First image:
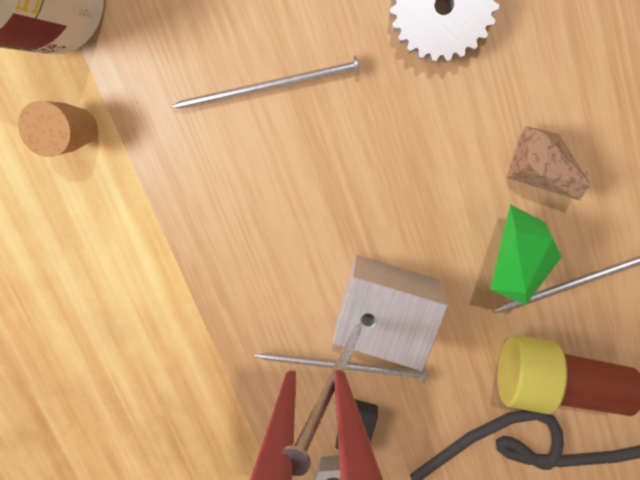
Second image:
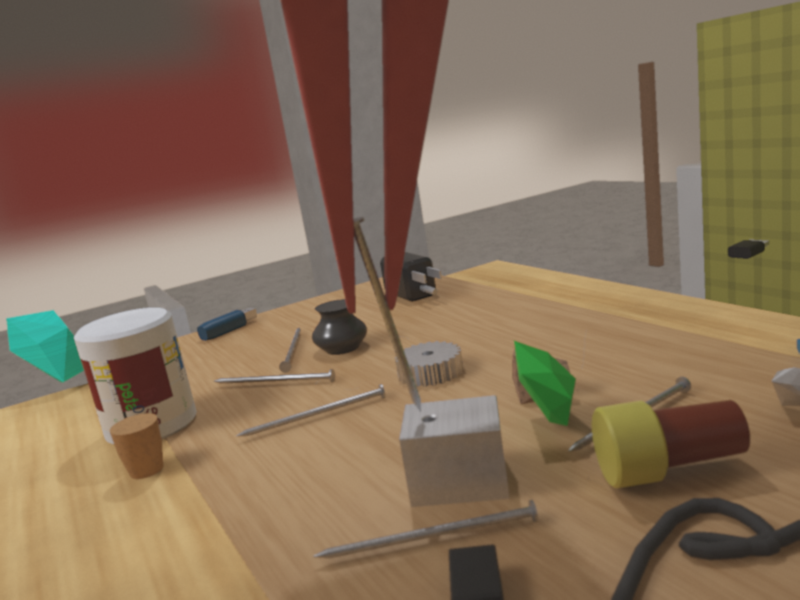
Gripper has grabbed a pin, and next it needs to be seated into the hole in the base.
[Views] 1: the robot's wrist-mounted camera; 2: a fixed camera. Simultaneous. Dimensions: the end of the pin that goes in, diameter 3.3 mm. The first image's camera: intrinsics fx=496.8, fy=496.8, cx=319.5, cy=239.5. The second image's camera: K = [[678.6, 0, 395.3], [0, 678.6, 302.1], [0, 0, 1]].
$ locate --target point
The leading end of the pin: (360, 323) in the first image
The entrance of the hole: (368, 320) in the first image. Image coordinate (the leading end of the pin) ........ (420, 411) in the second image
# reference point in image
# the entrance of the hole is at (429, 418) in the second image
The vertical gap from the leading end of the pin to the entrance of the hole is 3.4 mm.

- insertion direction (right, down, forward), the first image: [0.11, -0.27, 0.96]
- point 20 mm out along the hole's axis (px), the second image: (421, 368)
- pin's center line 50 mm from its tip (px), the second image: (376, 286)
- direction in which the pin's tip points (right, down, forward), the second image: [0.31, 0.90, 0.29]
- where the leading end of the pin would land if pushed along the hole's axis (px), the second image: (421, 419)
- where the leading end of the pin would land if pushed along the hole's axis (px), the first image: (360, 319)
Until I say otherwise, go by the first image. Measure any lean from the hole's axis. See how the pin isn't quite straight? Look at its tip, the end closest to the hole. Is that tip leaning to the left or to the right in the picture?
Right
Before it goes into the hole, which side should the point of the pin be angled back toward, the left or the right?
It should be angled back toward the left.
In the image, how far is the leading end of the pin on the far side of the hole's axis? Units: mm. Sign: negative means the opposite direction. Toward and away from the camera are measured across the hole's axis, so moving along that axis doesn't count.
0
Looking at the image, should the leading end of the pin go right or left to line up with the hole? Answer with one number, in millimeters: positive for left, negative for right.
-3
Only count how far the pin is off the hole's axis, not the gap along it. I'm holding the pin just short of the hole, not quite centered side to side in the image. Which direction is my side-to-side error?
Leftward.
